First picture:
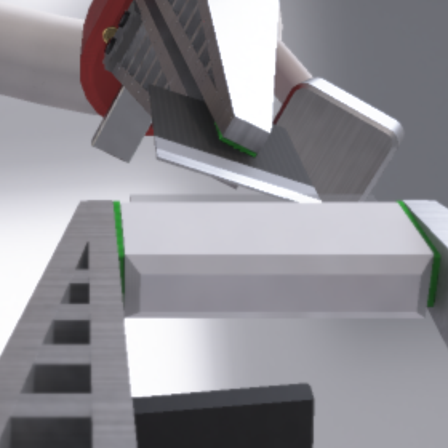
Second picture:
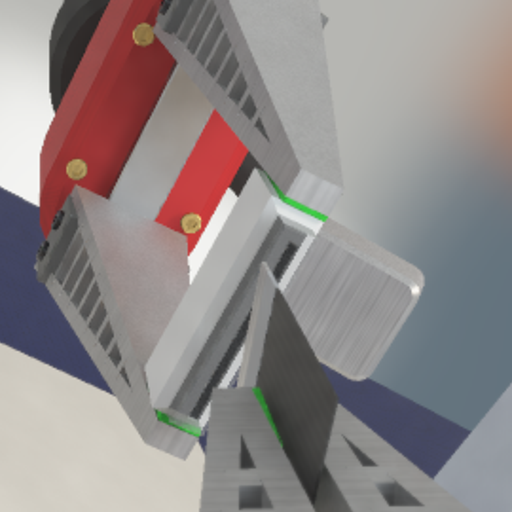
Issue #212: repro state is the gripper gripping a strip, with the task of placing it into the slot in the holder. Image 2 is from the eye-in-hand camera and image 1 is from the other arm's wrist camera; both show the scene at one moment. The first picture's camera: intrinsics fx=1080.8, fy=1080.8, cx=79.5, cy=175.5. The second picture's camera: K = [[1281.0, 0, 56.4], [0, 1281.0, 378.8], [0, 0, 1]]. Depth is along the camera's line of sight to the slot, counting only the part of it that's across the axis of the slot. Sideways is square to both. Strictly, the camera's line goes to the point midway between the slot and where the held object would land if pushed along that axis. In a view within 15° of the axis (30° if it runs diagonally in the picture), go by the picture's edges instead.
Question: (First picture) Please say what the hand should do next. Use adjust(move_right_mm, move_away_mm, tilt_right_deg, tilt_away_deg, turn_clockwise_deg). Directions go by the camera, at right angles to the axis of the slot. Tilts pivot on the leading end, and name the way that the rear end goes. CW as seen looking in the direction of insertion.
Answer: adjust(-0.2, -4.9, -1, -1, 18)

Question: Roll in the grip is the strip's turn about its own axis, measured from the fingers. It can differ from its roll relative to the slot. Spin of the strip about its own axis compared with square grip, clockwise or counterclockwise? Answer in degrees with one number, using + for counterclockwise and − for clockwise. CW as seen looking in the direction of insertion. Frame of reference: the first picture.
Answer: -9
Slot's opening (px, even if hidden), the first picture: [249, 212]
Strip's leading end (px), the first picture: [241, 185]
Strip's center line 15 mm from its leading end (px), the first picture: [231, 153]
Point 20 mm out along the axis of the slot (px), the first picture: [230, 160]
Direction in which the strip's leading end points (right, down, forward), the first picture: [-0.03, 0.36, -0.93]
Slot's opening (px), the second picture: [242, 334]
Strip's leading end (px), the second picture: [241, 369]
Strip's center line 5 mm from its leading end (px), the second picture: [247, 385]
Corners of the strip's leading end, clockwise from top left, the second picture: [260, 266], [264, 267], [224, 466], [220, 466]
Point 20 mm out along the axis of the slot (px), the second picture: [264, 393]
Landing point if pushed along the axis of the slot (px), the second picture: [220, 309]
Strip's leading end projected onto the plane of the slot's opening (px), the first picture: [262, 241]
